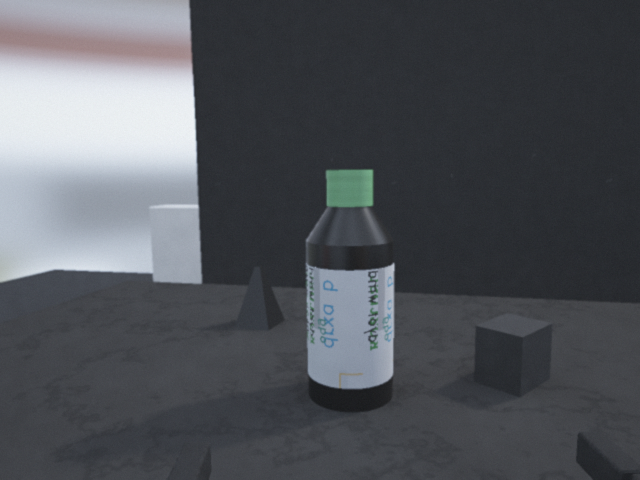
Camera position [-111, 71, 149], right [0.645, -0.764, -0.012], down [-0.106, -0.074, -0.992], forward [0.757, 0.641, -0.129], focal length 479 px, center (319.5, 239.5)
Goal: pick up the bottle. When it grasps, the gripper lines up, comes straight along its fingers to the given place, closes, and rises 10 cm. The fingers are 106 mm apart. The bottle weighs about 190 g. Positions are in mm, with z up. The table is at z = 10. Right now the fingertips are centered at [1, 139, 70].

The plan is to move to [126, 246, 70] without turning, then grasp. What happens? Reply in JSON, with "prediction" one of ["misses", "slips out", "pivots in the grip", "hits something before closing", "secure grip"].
{"prediction": "secure grip"}

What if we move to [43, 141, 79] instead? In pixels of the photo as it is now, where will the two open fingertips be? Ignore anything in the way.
[303, 378] and [598, 372]

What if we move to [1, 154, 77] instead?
[180, 419] and [524, 410]

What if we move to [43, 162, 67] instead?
[263, 394] and [536, 387]

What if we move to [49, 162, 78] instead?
[272, 361] and [540, 355]

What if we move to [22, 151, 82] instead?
[236, 384] and [552, 376]

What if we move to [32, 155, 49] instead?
[255, 458] and [544, 450]

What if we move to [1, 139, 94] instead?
[207, 377] and [580, 369]
